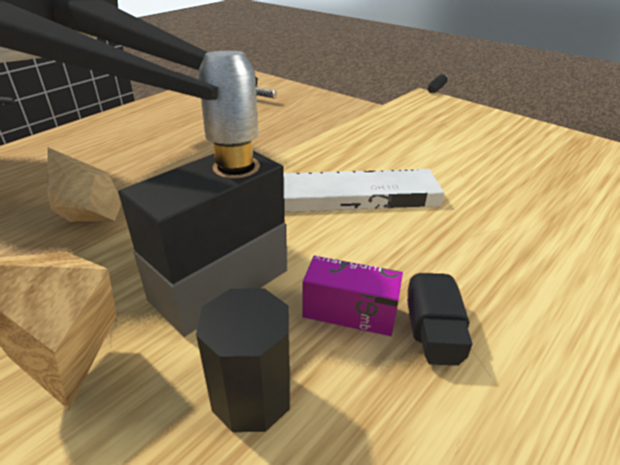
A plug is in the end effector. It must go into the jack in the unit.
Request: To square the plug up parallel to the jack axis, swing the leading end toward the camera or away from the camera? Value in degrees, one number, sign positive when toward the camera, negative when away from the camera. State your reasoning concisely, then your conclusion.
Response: Leading end at [234, 166]
30 mm back along its center line: [228, 96]
If it were straight, that would be at [228, 99]
The difference has a component of 3.5 px away from the camera
At about 0.89 px/mm, that's 3.5 / 0.89 = 3.9 mm
Its back end leans asin(3.9 / 30) = 7° that way, so its leading end points toward the camera
So: -7

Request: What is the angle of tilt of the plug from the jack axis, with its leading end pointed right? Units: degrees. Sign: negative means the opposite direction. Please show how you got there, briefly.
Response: Leading end at [234, 166]
30 mm back along its center line: [228, 96]
If it were straight, that would be at [228, 99]
The difference has a component of 0.5 px right
At about 2.51 px/mm, that's 0.5 / 2.51 = 0.2 mm
Its back end leans asin(0.2 / 30) = 0° that way
So: 0

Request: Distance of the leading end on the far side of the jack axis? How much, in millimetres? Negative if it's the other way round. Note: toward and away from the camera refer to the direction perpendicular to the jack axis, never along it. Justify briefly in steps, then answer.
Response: Leading end at [234, 166], jack at [236, 166]
Gap along the axis ≈ 0.9 mm
Pushed straight in, it lands at [235, 168]
Its miss has a component of 1.9 px toward the camera
Scale that way ≈ 1.08 px/mm
Offset = 1.9 / 1.08 = 1.8 mm
So: -1.8
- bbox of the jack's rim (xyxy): [217, 157, 255, 175]
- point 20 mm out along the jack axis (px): [232, 123]
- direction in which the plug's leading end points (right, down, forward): [0.00, 0.87, 0.49]
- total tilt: 8°
